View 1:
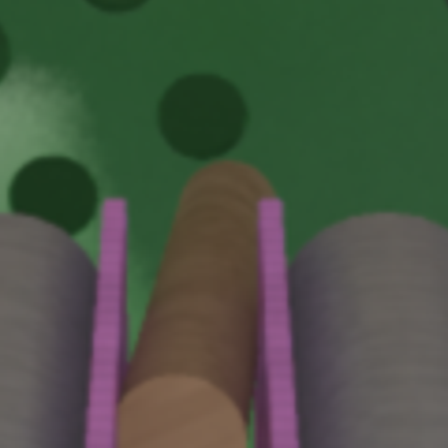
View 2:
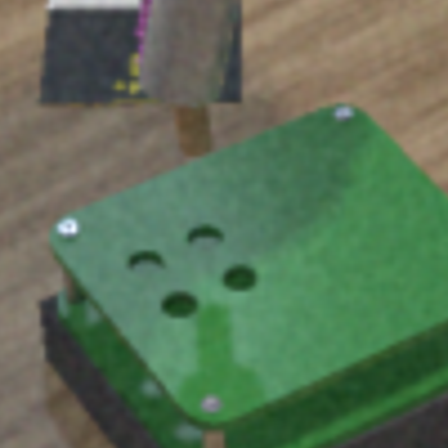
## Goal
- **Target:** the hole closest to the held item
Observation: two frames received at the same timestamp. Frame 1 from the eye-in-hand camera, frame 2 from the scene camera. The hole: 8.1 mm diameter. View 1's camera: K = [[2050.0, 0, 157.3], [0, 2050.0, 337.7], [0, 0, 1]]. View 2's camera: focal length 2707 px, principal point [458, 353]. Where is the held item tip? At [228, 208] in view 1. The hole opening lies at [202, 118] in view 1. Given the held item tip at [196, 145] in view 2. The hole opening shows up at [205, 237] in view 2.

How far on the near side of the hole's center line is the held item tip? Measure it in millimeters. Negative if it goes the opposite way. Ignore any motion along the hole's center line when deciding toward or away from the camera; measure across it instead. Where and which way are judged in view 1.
+0.7

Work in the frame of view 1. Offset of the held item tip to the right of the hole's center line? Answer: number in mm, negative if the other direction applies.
+2.0

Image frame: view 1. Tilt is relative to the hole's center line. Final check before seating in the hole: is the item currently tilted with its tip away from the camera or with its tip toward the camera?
It is tilted with its tip 4° away from the camera.

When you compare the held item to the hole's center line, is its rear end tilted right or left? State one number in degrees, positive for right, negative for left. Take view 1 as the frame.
-4

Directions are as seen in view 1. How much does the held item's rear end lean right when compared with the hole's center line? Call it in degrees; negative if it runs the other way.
-4

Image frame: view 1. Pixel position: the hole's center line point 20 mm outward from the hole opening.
[203, 188]

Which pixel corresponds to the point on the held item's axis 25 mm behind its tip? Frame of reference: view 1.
[207, 303]

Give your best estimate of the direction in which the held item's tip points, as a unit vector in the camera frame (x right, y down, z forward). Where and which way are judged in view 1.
[0.09, -0.31, 0.95]

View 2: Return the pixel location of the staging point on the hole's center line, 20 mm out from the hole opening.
[201, 174]

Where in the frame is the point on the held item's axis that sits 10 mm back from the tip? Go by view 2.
[191, 114]

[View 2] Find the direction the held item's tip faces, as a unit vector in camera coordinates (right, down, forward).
[0.04, 0.63, 0.78]

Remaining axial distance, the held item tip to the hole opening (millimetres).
27.1 mm

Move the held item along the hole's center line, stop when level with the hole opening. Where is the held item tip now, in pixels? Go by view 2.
[201, 231]

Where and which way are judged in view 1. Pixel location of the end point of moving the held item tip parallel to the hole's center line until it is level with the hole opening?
[223, 110]

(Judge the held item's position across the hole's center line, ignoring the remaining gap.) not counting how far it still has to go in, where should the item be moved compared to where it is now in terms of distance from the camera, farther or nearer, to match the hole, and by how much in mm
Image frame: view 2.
nearer, 2.0 mm

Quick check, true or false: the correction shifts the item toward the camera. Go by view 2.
True
